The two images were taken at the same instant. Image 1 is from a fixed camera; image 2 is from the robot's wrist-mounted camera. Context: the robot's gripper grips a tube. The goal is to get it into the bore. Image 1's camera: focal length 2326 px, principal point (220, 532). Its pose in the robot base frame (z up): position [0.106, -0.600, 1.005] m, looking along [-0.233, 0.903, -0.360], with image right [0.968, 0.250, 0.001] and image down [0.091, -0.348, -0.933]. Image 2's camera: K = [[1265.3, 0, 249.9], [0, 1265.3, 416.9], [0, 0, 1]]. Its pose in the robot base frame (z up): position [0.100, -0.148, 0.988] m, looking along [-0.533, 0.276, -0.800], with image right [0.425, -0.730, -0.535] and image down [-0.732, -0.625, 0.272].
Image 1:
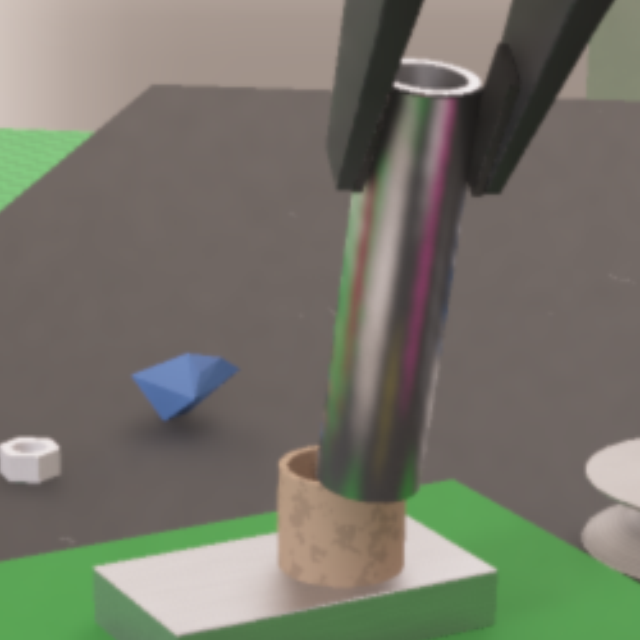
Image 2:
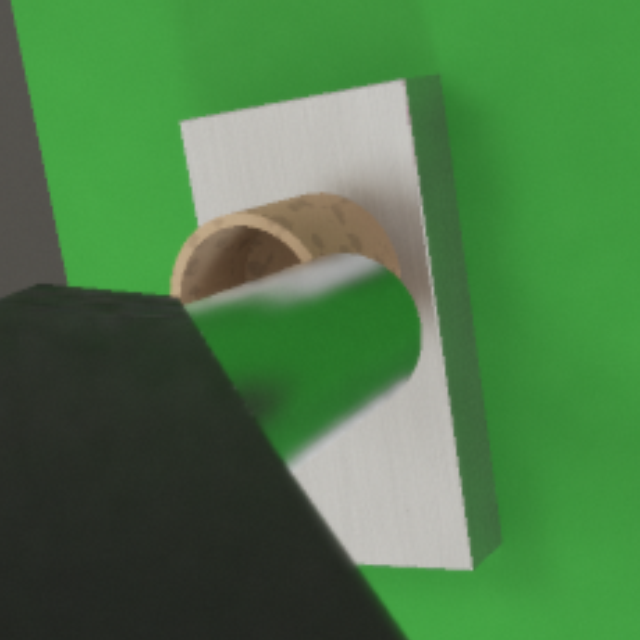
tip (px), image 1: (367, 478)
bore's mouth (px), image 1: (342, 465)
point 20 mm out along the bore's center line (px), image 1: (344, 386)
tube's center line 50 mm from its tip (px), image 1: (396, 280)
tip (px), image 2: (344, 333)
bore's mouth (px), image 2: (247, 308)
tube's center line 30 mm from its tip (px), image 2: (269, 374)
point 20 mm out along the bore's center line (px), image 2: (176, 334)
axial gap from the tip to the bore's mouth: 3.5 mm
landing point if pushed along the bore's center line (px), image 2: (355, 328)
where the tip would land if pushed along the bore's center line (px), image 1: (367, 492)

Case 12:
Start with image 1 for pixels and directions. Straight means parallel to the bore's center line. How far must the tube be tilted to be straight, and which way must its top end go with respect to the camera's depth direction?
7 degrees, top end away from the camera

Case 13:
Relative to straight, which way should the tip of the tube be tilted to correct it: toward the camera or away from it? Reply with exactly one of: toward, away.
toward

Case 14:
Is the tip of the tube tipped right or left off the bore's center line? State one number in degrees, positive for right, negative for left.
-6

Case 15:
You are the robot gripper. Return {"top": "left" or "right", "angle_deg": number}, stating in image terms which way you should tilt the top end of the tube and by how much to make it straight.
{"top": "left", "angle_deg": 6}

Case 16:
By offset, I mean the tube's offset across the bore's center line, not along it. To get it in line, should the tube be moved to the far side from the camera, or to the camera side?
To the far side from the camera, 19.0 mm.

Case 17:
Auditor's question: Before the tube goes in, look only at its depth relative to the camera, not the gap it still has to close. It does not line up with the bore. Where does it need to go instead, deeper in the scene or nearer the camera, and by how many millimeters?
Deeper in the scene, 19.0 mm
